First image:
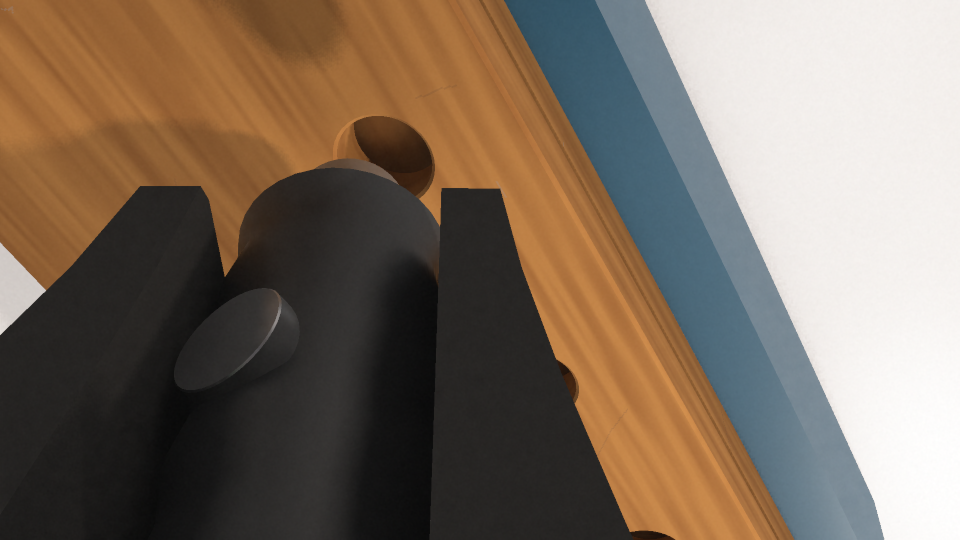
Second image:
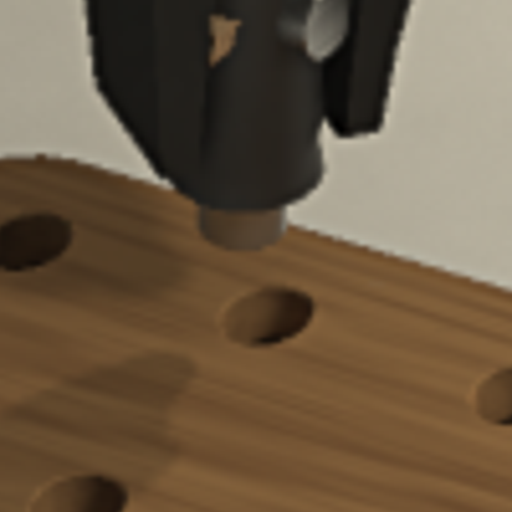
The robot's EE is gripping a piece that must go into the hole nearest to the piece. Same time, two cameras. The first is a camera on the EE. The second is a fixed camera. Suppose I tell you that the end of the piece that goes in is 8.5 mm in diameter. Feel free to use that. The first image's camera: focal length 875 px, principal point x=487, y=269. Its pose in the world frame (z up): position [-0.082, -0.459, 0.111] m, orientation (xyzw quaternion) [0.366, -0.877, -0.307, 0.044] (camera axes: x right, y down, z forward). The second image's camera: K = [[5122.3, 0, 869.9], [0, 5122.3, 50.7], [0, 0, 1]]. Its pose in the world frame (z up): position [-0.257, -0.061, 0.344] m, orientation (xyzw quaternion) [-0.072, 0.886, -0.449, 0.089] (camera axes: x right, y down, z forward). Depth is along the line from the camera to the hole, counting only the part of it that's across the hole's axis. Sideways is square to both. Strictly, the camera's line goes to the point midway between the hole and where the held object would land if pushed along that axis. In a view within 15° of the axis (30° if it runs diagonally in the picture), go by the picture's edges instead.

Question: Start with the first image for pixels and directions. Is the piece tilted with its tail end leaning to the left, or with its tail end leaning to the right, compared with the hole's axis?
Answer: right
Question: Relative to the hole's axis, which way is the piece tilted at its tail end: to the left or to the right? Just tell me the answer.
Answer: right
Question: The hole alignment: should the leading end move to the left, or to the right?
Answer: right
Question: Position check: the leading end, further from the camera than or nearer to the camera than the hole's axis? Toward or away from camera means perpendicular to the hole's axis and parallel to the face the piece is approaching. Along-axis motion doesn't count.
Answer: nearer
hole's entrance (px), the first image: x=383, y=162
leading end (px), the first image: x=352, y=202
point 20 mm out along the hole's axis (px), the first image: x=315, y=294
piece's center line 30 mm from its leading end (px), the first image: x=299, y=521
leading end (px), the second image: x=242, y=226
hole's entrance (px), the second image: x=265, y=315
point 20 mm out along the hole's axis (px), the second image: x=231, y=148
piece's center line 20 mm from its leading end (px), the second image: x=246, y=51
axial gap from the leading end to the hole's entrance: 9.8 mm
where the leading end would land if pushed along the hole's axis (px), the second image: x=258, y=306
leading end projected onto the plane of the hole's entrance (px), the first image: x=382, y=145
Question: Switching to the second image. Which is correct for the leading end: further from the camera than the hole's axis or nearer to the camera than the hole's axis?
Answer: further
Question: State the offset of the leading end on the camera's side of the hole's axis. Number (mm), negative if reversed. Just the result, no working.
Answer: -1.6
